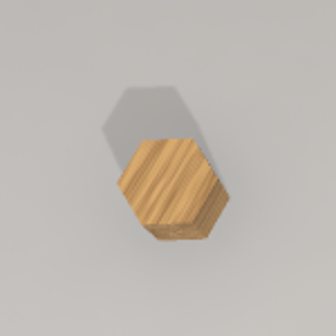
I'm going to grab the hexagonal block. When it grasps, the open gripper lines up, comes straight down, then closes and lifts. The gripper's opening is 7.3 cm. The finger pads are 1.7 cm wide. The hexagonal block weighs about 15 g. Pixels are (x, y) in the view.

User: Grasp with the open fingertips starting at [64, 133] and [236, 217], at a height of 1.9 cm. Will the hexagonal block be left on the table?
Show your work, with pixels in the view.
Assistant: Way in: clear.
The fingers overlap it by 1.0 cm from their tips.
Width at the pads: 3.1 cm
Once gripped, the pads press on it head-on.
Weight: about 15 g
Center of mass: [175, 190], 0.1 cm horizontally from the middle of where it's gripped
The pads can hold that.
Answer: No
